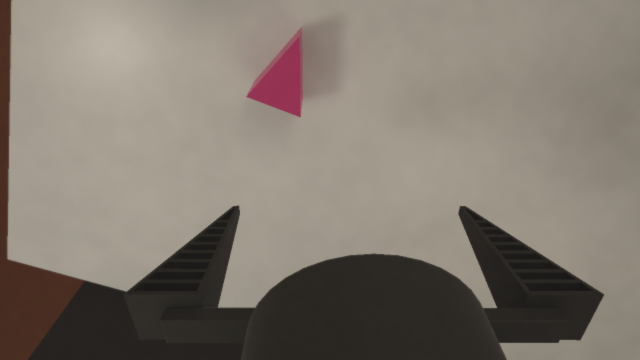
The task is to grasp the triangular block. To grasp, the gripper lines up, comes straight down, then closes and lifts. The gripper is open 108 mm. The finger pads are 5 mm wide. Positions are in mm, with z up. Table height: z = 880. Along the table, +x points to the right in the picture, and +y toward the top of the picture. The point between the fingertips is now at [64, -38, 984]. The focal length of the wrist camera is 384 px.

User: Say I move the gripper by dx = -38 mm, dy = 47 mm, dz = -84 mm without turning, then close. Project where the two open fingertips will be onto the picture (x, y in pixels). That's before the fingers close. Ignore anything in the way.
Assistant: [195, 69] and [369, 70]

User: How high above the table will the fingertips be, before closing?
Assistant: 20 mm

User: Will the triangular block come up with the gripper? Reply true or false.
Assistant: true

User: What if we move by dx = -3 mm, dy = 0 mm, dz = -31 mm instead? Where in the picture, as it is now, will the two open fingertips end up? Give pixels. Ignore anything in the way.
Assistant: [244, 178] and [436, 178]

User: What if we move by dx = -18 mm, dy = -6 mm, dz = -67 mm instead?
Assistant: [232, 158] and [398, 158]

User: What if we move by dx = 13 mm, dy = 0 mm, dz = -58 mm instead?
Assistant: [278, 156] and [451, 156]

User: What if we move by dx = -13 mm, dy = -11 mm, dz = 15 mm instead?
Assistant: [208, 246] and [437, 246]
